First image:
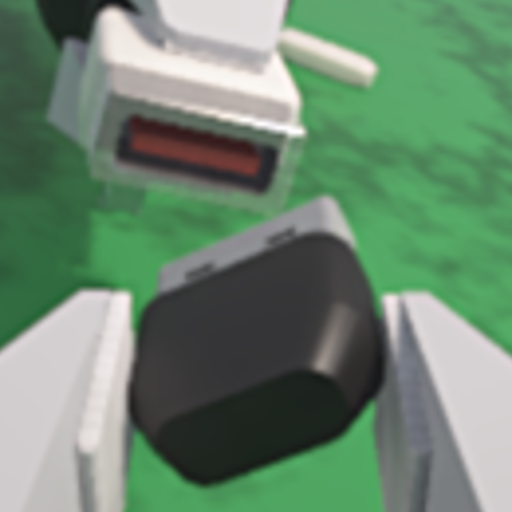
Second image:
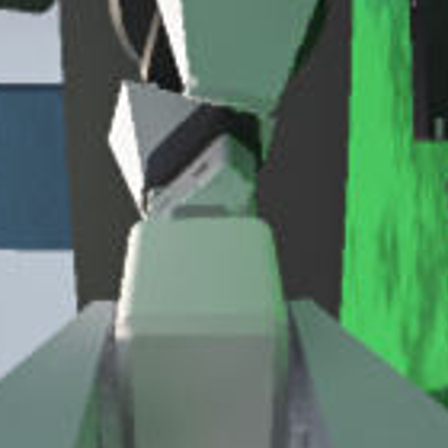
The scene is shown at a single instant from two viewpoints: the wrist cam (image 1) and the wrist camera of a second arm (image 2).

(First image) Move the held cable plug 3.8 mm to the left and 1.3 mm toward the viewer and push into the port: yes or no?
No. Swing the held cable plug's tail end 8° to the right, pivoting on its leading end. Roll it 42° clockwise, as seen from its tail end. Then make that move, and slide it straight in.
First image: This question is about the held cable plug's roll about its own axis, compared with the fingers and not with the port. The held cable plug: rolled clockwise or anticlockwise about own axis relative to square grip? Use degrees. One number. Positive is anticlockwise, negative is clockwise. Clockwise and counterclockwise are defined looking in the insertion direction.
27
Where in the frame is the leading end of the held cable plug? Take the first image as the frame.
[255, 258]
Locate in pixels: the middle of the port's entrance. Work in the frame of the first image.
[197, 156]
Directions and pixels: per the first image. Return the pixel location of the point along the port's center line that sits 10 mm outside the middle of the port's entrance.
[204, 188]
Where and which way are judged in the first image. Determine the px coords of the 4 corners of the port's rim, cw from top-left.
[124, 111], [283, 146], [266, 198], [110, 165]
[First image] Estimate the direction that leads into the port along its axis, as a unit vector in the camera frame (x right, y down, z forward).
[-0.12, -0.32, 0.94]
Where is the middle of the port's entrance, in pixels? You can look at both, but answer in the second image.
[201, 278]
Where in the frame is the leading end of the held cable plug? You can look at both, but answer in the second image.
[197, 216]
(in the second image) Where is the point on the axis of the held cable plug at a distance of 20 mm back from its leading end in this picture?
[201, 157]
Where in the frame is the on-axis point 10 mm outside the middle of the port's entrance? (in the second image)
[201, 244]
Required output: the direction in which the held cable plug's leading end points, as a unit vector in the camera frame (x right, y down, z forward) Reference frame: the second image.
[-0.04, 0.41, -0.91]
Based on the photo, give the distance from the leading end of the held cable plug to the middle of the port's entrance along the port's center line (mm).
28.0 mm
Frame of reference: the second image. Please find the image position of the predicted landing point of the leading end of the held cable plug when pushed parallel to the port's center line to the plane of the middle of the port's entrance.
[197, 305]
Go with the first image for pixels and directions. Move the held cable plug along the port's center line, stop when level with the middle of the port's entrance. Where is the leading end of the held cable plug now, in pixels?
[227, 158]
